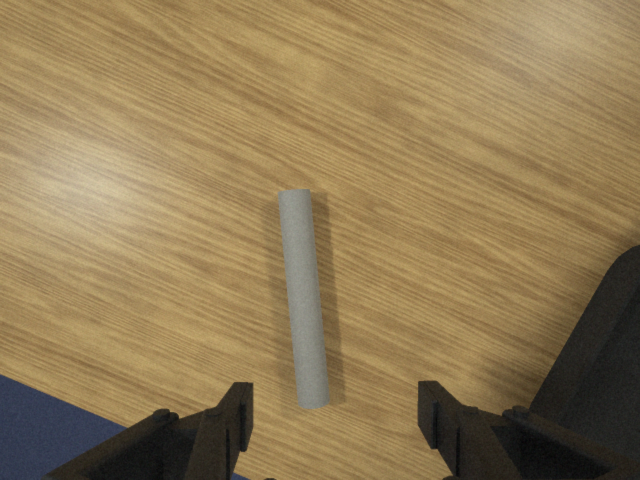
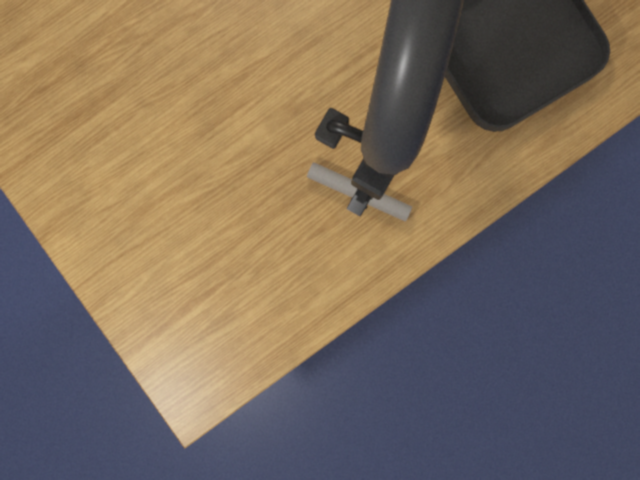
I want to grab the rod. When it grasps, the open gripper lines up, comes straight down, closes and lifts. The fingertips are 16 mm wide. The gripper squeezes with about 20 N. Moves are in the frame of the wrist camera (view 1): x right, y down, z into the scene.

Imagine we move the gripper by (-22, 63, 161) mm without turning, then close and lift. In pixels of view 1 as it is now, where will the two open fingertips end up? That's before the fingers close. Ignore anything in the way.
(260, 399) and (338, 398)

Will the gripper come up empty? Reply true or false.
false
